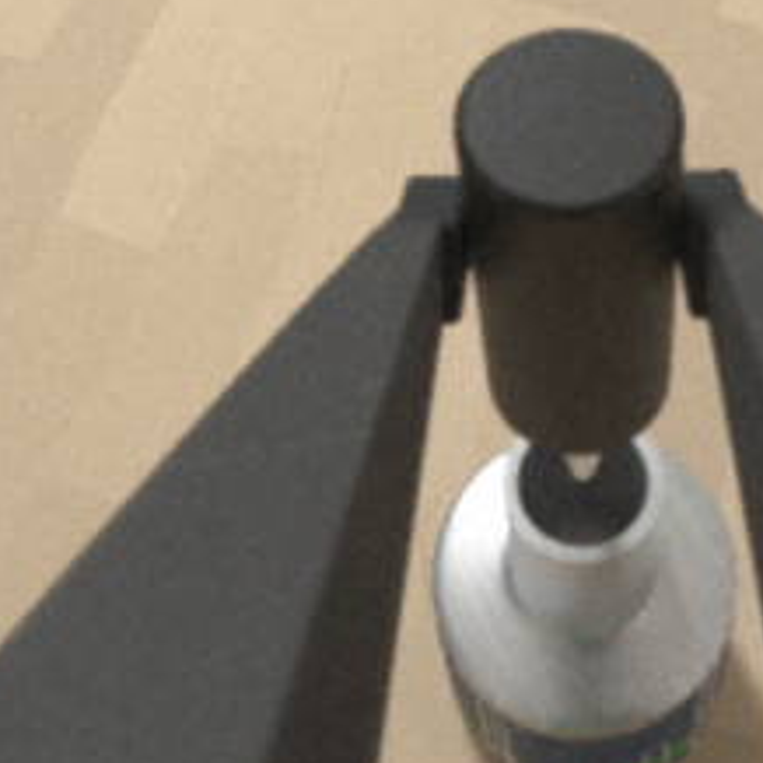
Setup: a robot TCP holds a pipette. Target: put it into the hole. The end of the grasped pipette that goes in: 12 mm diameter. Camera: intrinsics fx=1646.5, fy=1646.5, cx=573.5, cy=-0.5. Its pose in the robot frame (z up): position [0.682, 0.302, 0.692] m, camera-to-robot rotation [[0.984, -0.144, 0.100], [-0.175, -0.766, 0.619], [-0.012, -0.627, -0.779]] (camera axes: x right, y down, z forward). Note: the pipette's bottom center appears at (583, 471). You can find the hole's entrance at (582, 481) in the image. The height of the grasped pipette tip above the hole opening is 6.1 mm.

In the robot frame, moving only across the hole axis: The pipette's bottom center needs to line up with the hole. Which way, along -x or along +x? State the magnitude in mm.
0 mm
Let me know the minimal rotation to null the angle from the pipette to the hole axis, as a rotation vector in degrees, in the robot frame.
[0, 0, 0]
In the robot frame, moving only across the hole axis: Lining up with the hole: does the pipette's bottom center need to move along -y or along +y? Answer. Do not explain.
+y
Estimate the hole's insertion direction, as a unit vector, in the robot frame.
[0.00, 0.00, -1.00]
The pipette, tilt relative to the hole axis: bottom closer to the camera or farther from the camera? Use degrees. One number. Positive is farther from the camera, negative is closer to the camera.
0
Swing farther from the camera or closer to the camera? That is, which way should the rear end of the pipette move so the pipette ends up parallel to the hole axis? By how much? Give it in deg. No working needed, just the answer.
0°
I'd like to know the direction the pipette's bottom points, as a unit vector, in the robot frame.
[0.01, 0.00, -1.00]
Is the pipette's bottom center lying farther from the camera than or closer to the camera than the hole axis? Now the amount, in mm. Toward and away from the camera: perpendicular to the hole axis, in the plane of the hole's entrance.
Closer, 1 mm
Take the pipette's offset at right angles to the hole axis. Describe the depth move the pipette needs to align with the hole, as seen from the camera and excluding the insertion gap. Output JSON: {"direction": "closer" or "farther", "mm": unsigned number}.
{"direction": "farther", "mm": 1}
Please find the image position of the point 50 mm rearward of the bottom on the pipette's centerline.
(575, 273)
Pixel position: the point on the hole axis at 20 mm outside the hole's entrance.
(581, 414)
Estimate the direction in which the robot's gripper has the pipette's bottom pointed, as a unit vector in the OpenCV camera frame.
[0.02, 0.63, 0.78]
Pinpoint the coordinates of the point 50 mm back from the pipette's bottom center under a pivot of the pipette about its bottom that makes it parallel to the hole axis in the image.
(579, 273)
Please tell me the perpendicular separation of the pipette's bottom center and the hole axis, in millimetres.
1 mm
